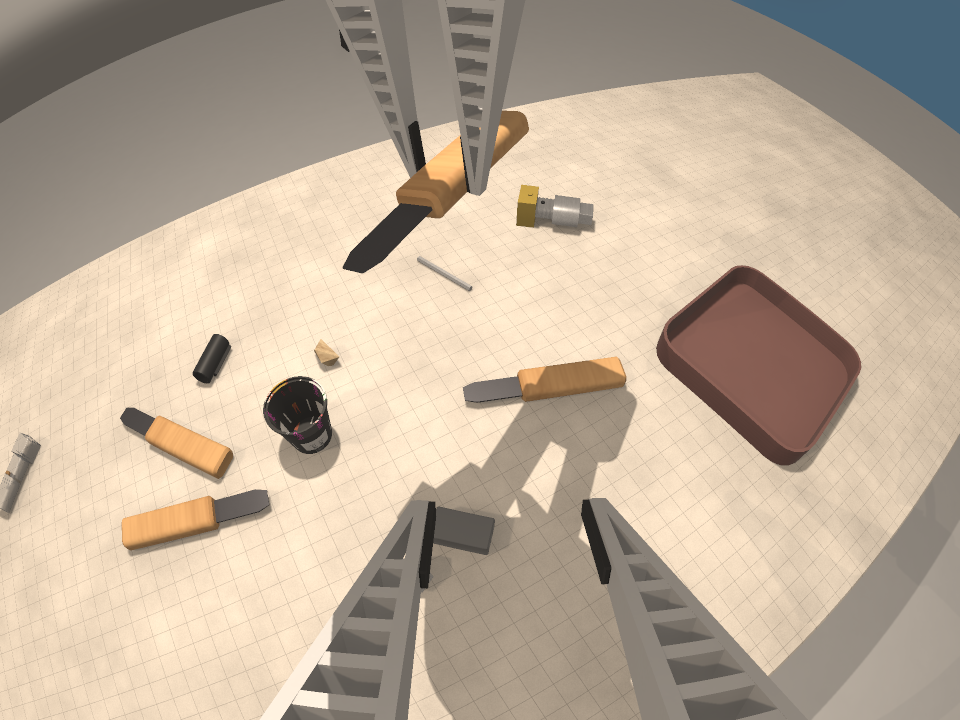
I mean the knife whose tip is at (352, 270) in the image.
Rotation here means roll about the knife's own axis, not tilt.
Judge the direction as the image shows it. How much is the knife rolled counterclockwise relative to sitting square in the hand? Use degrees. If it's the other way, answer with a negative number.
+9.7

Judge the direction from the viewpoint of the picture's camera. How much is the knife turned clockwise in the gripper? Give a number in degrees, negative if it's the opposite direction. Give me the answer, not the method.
-9.7

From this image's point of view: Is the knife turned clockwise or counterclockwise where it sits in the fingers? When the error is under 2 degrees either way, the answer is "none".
Counterclockwise

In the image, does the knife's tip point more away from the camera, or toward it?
Toward
